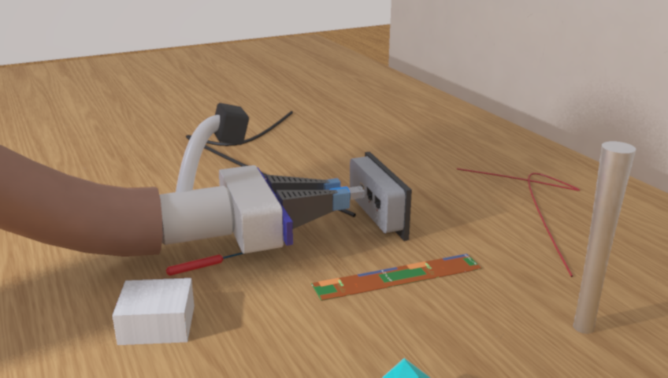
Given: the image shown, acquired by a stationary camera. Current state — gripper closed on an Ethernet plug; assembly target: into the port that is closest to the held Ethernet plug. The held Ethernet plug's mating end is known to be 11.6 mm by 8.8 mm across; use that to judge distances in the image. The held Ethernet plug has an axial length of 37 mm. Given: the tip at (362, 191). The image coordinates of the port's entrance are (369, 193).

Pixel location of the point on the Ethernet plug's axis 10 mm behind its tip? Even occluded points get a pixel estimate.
(352, 193)
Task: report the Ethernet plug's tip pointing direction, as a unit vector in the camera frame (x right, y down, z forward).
[0.94, -0.14, 0.31]
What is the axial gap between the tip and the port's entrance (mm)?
8.4 mm
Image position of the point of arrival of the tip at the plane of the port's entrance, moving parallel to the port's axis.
(370, 190)
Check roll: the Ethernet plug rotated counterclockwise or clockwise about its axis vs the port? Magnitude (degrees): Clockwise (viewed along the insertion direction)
Can't tell exactly from this view: somewhere between 11° clockwise and 28° counterclockwise. I'd look again from closer, or from another side.
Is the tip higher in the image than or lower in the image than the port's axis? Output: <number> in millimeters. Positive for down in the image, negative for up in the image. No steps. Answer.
-3.0
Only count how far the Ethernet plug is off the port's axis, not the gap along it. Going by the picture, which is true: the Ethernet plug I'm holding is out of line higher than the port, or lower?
higher
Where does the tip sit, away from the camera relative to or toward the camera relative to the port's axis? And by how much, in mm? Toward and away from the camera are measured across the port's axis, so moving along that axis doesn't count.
Can't tell exactly from this view: somewhere between 7.0 mm toward and 4.0 mm away. A closer look or another angle would help.
